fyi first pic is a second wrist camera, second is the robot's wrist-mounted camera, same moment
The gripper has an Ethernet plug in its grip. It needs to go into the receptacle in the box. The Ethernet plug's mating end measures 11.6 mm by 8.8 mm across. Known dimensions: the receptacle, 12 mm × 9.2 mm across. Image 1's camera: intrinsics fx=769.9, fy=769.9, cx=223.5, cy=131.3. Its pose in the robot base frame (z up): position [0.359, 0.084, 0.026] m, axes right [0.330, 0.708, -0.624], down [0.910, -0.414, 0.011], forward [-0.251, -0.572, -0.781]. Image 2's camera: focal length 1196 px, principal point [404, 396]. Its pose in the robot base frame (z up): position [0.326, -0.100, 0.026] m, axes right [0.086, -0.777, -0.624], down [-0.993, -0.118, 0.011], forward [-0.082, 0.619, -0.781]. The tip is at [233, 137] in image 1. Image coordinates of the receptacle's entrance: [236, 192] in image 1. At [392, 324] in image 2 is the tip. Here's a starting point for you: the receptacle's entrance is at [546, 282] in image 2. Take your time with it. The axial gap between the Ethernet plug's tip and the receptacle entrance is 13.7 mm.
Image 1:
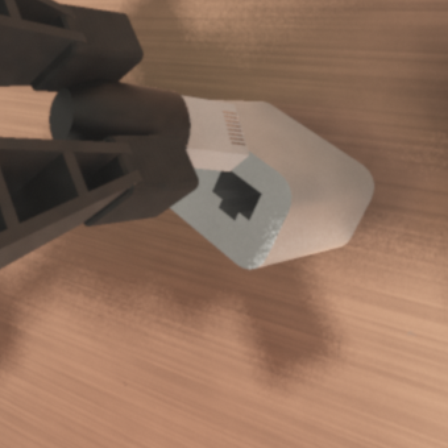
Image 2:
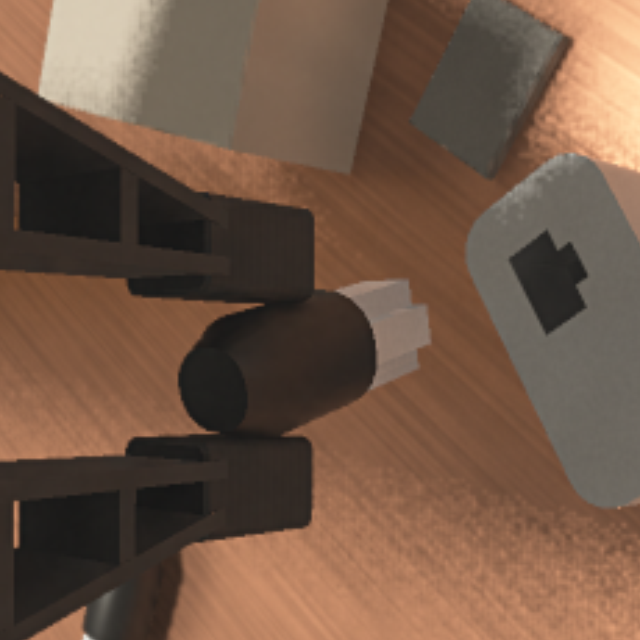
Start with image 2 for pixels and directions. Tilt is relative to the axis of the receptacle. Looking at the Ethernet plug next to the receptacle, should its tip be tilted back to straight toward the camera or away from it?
Its tip should be tilted back toward the camera.
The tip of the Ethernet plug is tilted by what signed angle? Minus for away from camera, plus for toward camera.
-10°
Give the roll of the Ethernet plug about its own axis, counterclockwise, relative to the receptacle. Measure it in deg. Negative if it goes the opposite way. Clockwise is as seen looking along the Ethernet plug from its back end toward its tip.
-31
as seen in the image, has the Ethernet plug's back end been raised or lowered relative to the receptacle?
it's been lowered.
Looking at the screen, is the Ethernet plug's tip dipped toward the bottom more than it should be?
No
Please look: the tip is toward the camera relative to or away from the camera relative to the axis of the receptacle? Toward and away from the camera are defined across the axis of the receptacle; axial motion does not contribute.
away
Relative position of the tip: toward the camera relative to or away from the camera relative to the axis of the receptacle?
away
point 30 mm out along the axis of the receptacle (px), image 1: [139, 204]
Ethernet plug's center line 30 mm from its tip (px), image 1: [98, 120]
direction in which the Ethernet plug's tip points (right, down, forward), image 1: [0.79, 0.11, 0.61]
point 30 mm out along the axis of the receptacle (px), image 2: [403, 265]
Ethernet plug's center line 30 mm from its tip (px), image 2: [254, 375]
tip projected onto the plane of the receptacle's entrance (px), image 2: [455, 328]
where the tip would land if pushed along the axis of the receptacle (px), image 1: [273, 136]
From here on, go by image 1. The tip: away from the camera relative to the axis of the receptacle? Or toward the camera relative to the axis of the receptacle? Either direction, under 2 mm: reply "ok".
toward
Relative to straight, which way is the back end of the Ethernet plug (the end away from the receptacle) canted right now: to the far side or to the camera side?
Far side
